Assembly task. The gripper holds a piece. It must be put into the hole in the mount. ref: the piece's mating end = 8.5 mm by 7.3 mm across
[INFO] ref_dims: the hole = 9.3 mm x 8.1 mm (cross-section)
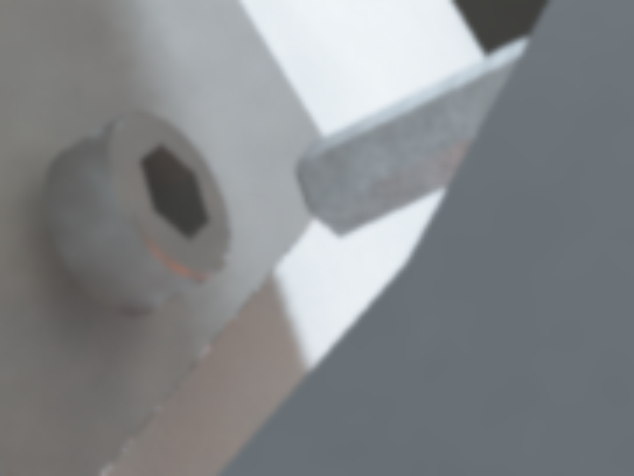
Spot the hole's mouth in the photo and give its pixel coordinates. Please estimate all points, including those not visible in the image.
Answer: [175, 191]
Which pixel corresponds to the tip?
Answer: [319, 193]
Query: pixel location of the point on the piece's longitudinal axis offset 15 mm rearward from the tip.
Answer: [473, 118]
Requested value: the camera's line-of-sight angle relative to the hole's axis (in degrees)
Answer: 61°
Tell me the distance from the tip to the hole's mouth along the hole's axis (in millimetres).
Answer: 11.4 mm
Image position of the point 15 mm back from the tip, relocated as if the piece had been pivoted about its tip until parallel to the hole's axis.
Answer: [467, 109]
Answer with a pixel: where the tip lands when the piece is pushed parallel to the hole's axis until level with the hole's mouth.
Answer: [211, 254]
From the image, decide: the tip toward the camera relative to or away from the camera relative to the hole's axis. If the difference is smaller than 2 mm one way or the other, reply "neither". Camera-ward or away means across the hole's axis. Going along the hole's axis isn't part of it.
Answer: neither
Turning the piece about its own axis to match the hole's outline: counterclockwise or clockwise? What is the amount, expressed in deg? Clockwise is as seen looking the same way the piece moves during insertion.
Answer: clockwise, 6°
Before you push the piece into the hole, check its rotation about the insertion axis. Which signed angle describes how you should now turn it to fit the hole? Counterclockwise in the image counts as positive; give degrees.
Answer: -6°
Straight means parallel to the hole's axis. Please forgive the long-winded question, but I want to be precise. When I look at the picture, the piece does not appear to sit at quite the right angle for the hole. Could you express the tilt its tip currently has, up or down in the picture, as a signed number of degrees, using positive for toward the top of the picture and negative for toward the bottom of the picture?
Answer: +4°
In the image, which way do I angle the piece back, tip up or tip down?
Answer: Tip down
